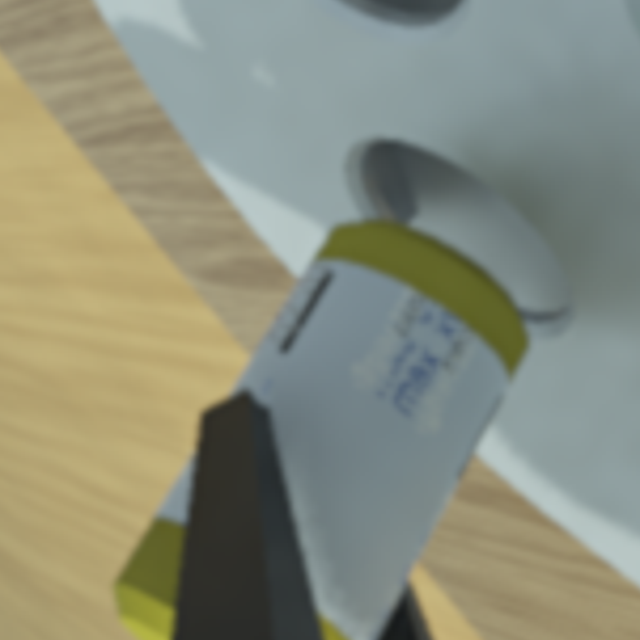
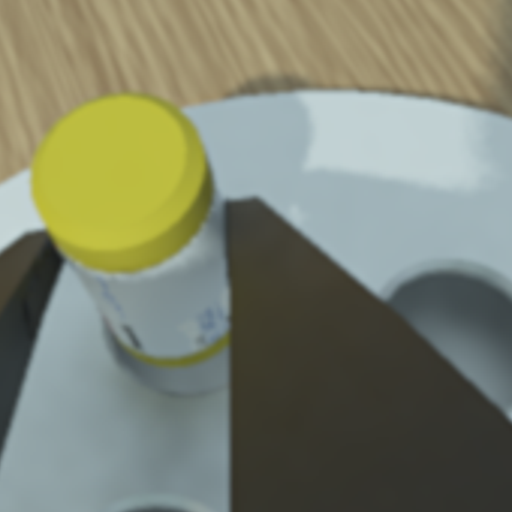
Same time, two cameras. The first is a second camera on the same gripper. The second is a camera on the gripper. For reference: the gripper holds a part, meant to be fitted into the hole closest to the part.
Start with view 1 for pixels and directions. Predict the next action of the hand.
Tilt the part's tail end 9° left and 3° to the near side, pivoting on its leading end. Then slide it straight in.
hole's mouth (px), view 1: (453, 239)
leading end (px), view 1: (434, 275)
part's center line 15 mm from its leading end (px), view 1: (363, 399)
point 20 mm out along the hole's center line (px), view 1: (334, 379)
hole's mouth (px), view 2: (188, 313)
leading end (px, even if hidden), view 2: (181, 302)
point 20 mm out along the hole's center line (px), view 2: (183, 249)
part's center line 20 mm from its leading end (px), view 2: (154, 247)
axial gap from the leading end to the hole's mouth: 4.2 mm
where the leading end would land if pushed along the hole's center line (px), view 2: (182, 315)
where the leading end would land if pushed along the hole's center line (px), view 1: (458, 246)

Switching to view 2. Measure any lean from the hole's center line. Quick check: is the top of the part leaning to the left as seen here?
Yes.

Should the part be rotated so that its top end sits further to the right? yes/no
yes

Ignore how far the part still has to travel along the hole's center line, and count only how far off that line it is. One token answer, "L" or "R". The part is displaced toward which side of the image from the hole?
L
